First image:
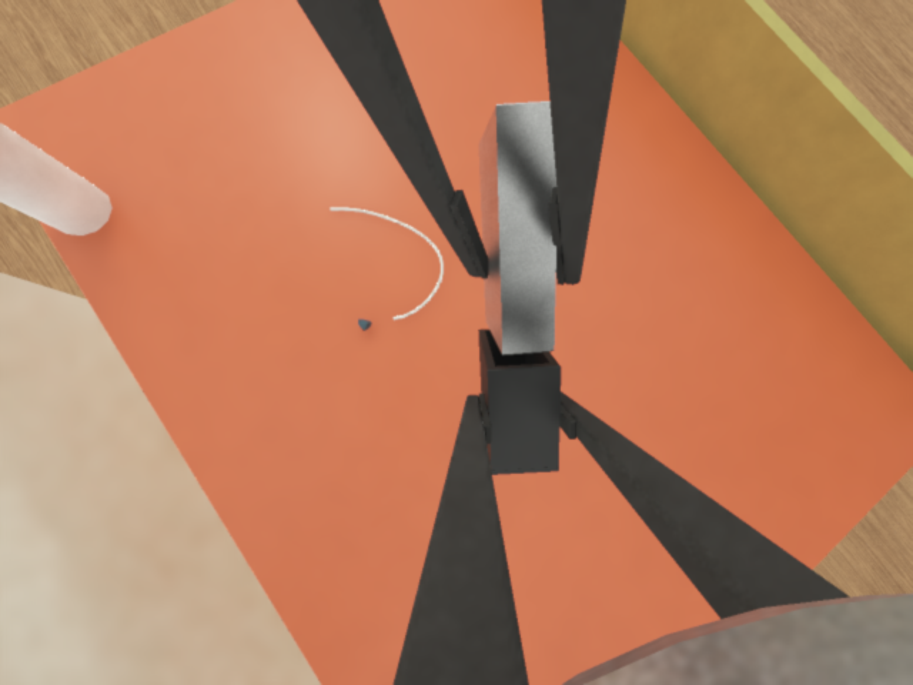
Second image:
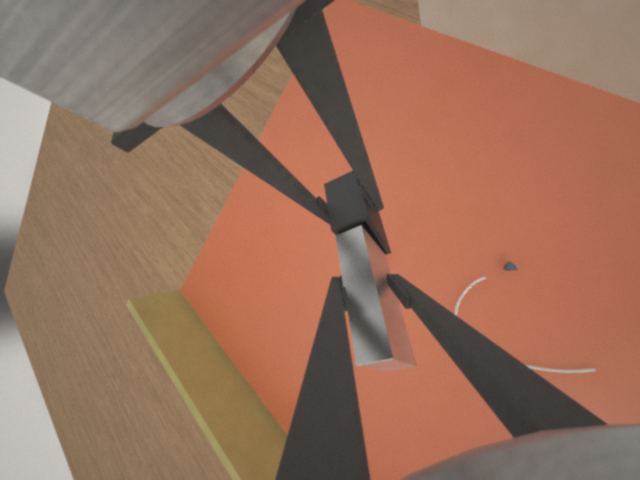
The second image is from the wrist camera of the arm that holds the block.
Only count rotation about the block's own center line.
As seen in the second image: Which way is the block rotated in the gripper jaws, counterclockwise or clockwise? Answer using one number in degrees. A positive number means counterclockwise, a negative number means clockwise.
+27
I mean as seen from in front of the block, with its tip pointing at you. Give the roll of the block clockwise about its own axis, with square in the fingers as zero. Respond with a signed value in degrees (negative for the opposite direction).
+27
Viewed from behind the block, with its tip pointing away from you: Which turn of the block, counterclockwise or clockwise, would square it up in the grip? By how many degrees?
clockwise, 27°
